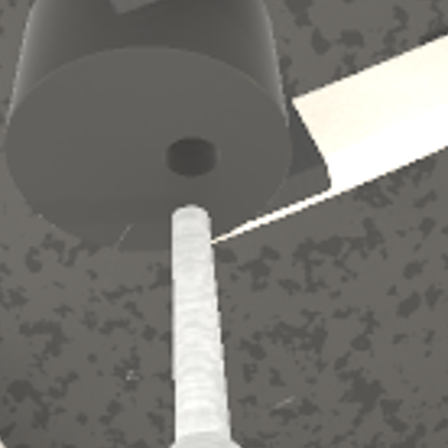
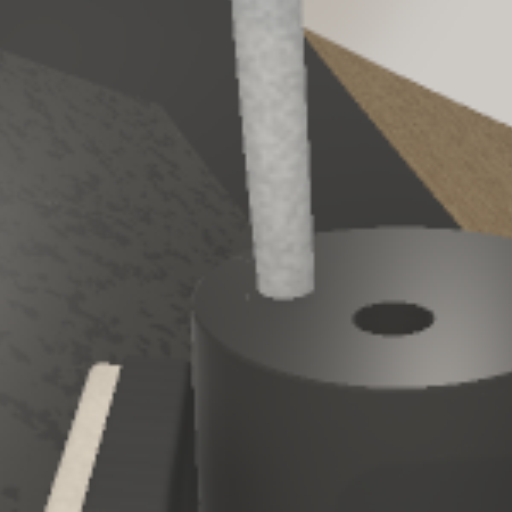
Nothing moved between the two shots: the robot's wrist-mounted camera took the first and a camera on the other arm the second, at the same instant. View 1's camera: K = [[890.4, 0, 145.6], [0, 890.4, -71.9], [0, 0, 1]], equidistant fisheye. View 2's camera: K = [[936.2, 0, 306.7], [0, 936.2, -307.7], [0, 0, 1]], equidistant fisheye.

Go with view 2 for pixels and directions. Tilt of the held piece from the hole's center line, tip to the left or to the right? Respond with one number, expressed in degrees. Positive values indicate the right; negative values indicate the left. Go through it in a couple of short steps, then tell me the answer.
Tip at [286, 287]
20 mm back along its center line: [273, 107]
If it were straight, that would be at [285, 106]
The difference has a component of 12.4 px to the left
At about 10.14 px/mm, that's 12.4 / 10.14 = 1.2 mm
Its rear end leans asin(1.2 / 20) = 3° that way, so its tip points to the right
Answer: +3
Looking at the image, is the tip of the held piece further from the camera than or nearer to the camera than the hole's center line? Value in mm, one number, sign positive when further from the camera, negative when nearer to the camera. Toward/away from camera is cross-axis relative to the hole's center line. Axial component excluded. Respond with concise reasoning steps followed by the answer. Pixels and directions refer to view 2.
View 2: tip at [286, 287], hole at [393, 318]
View 1: tip at [190, 217], hole at [191, 157]
Let g be the gap along the axis, d the offset away from view 2's camera, and s the offset to the right in view 2
s ≈ -10.7 mm
In view 2 it looks 3.1 mm out along the axis: 0.9 g + 0.43 d + 0.03 s = 3.1
In view 1 it looks -0.6 mm across the axis (right is positive): -0.98 d - 0.2 s = -0.6
Solving: g = 2.5 mm, d = 2.8 mm
Answer: +2.8
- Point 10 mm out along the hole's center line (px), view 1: [193, 206]
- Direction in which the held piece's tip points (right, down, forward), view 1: [-0.01, -0.55, 0.84]
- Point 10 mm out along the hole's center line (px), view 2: [395, 230]
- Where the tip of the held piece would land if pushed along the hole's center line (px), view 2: [286, 307]
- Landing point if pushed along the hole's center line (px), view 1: [189, 206]
